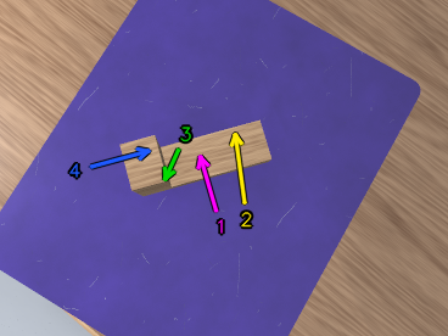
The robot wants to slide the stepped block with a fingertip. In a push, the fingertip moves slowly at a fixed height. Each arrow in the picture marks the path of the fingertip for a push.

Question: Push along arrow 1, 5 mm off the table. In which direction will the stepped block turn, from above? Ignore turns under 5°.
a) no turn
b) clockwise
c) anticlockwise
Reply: c
